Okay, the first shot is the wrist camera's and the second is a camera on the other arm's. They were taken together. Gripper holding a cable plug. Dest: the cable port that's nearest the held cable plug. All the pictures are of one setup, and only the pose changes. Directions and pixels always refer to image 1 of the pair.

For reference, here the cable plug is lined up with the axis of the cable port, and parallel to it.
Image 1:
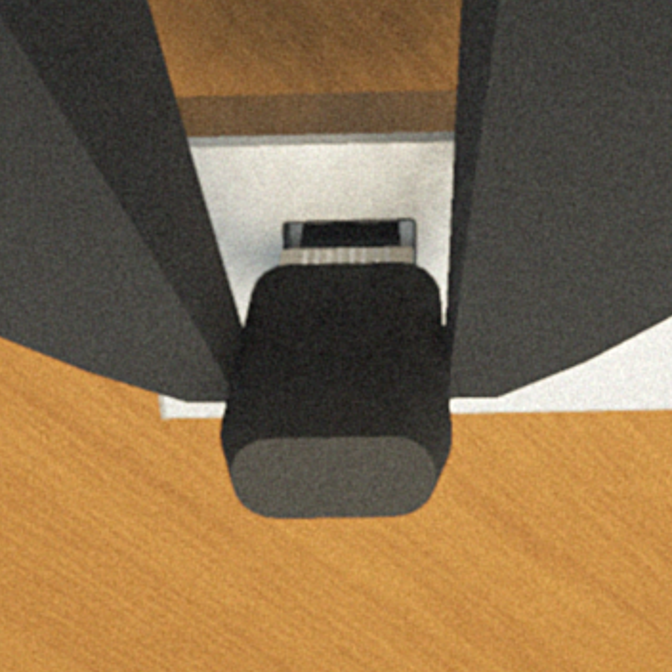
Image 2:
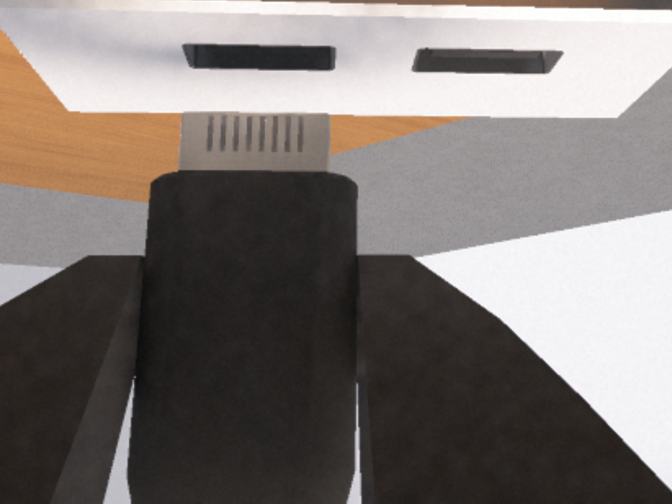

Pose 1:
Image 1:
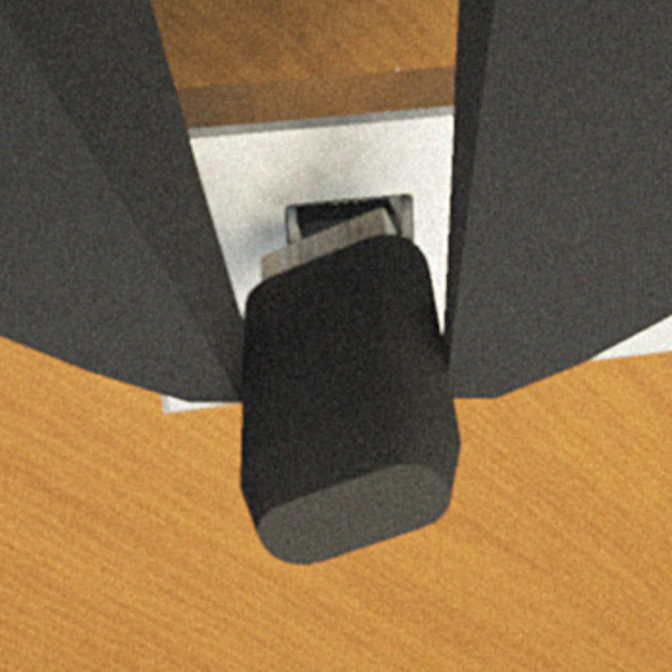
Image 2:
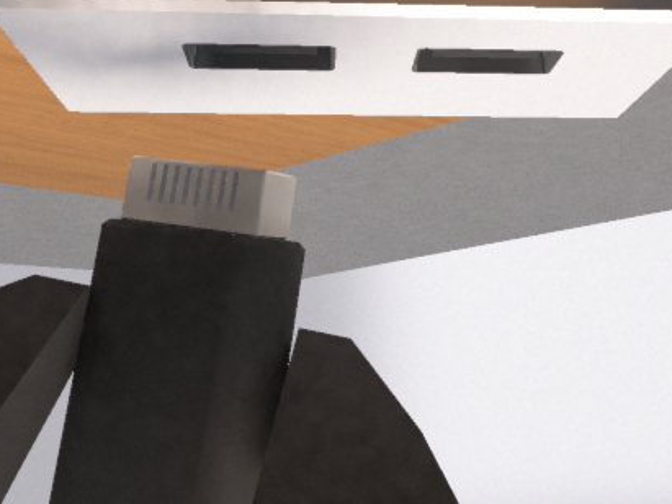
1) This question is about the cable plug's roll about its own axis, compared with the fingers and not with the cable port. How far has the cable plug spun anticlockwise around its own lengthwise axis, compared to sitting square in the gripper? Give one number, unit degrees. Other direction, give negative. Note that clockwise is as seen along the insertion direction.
21
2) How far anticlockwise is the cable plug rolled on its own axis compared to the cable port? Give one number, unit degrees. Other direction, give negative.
23
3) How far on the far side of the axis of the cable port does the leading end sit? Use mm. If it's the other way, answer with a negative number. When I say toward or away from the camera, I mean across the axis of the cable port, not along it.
-4
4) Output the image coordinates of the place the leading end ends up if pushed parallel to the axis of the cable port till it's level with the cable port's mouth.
[318, 213]

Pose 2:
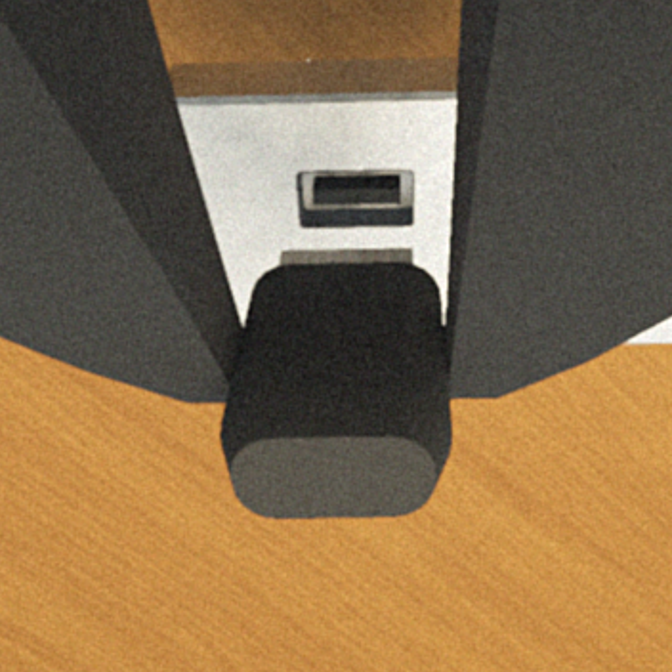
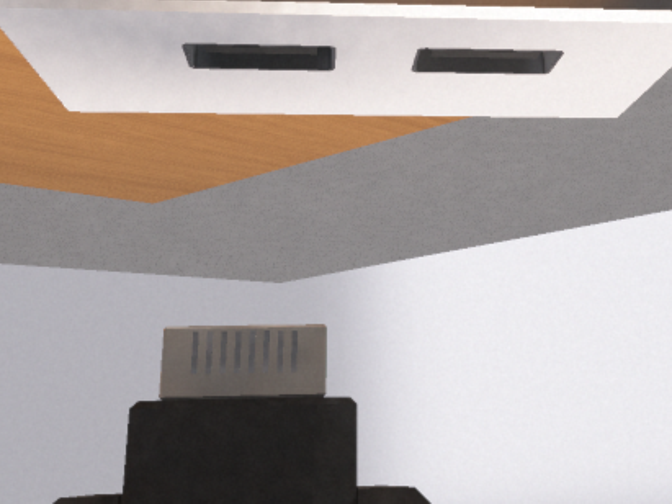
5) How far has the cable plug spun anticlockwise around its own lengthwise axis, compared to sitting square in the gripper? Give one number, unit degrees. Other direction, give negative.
0
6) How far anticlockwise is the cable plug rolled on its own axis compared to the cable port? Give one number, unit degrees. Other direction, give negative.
0
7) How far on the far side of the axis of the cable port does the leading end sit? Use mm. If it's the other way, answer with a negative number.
-2
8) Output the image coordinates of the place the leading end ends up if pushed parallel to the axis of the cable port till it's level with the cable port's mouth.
[355, 187]

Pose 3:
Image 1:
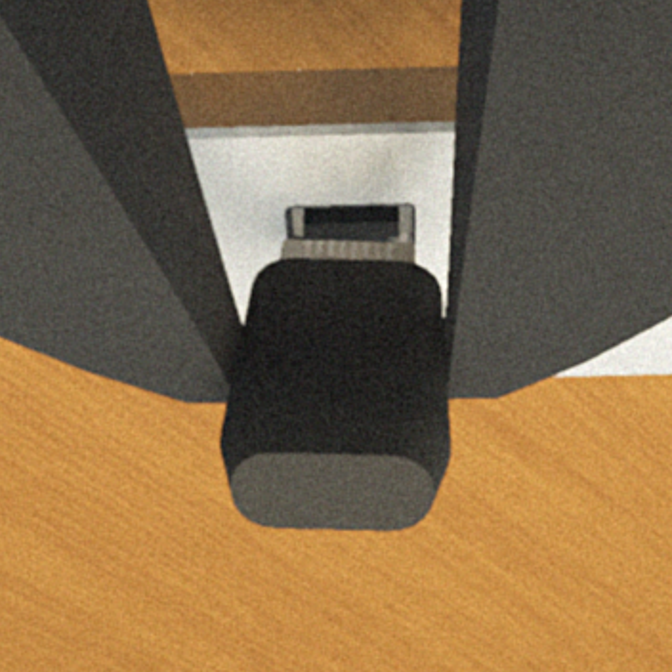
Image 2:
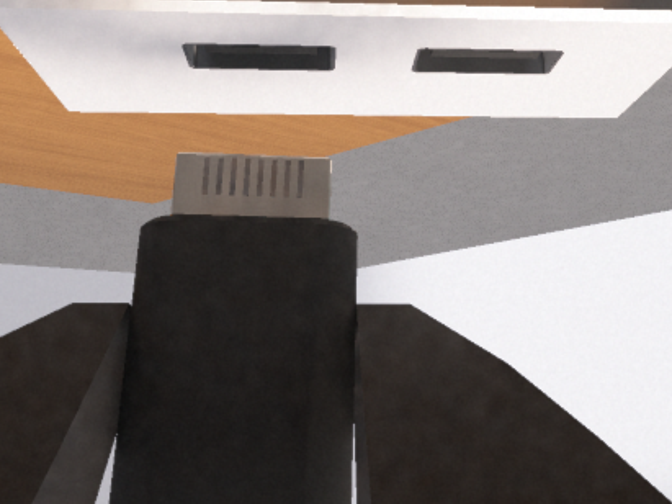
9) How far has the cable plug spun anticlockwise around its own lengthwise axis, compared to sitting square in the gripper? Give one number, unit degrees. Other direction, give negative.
-3
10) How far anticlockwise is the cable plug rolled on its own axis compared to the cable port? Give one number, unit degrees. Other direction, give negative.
-3
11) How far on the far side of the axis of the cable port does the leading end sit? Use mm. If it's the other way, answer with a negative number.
-3
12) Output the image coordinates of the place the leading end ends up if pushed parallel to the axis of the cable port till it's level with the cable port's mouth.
[350, 215]

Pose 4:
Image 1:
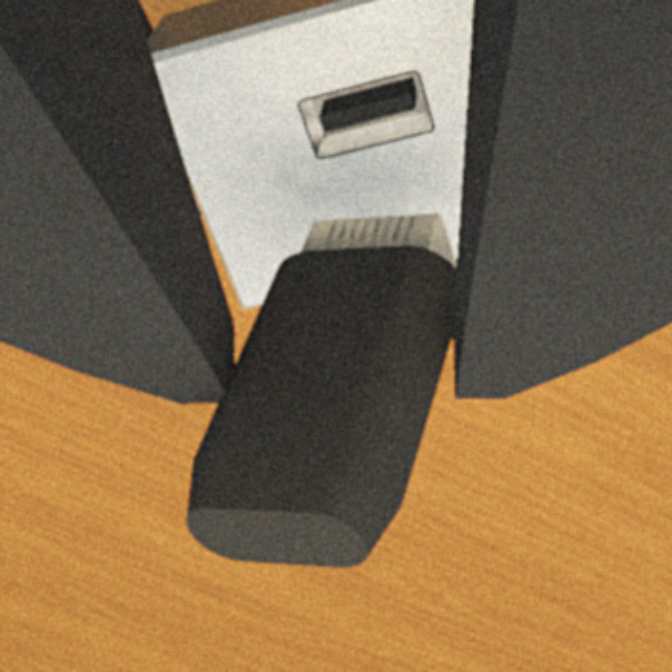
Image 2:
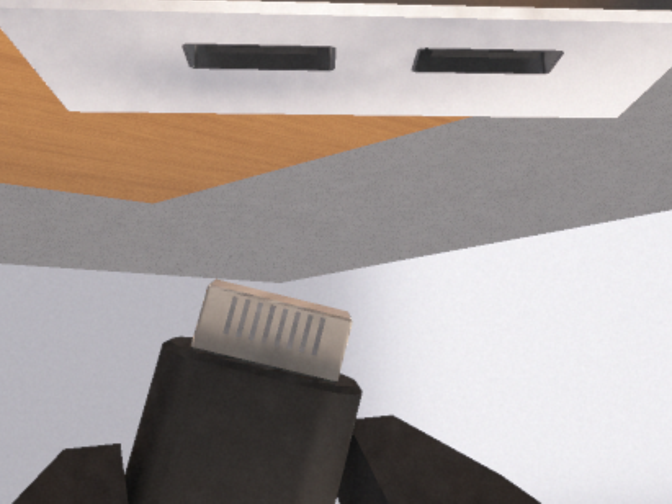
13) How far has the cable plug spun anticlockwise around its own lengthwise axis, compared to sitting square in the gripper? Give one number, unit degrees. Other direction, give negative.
15
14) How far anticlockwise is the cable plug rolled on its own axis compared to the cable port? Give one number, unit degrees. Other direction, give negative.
-2
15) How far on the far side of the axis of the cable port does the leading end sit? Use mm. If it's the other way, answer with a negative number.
3
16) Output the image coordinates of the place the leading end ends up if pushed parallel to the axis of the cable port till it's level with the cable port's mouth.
[399, 146]
